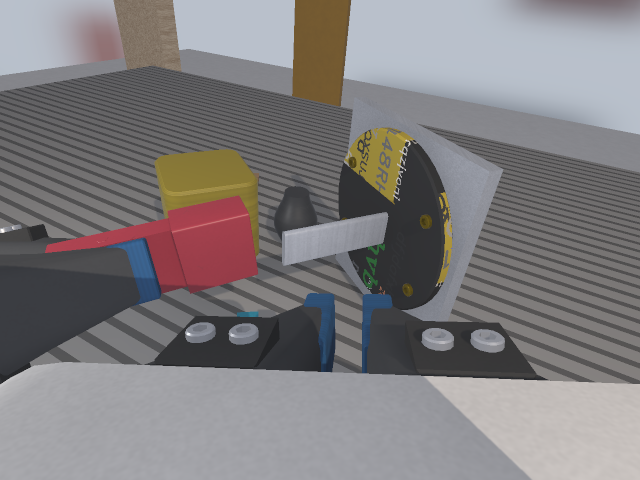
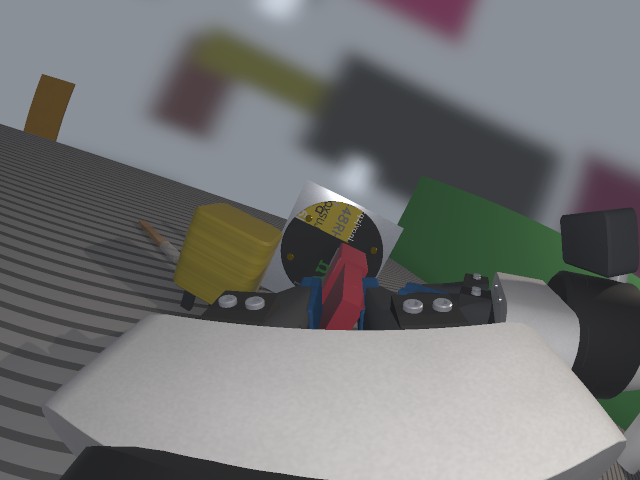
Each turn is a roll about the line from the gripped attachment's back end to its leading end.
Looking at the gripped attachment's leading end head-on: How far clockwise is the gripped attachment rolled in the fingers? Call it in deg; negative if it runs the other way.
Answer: -26.1
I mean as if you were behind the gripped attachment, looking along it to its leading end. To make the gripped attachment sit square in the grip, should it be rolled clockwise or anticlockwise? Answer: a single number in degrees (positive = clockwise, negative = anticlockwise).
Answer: -26.1
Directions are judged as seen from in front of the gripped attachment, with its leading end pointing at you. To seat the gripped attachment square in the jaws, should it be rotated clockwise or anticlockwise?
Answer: Clockwise
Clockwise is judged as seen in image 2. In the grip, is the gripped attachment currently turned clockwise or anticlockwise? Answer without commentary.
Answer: Clockwise
